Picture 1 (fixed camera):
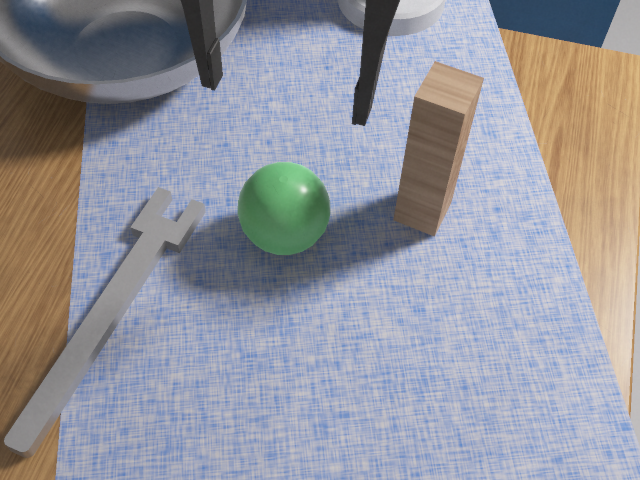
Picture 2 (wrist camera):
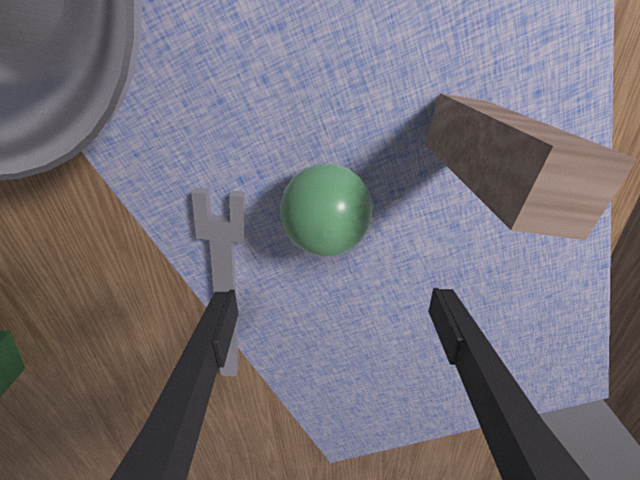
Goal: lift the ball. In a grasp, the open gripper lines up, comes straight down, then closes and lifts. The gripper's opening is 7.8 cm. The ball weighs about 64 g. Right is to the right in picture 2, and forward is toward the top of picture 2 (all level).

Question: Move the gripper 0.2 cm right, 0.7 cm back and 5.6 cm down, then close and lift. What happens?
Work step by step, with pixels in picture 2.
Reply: Open fingertips: (262, 243) and (403, 242)
Their height above the table: 6.6 cm
Way in: clear.
Between the pads: nothing. They close 0.7 cm short of it.
Answer: The fingers miss it, and close on air.

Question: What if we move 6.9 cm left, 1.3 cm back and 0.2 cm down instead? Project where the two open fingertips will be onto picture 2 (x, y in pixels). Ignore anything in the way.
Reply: (78, 323) and (262, 321)

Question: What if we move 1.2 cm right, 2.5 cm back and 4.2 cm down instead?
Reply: (279, 284) and (421, 283)
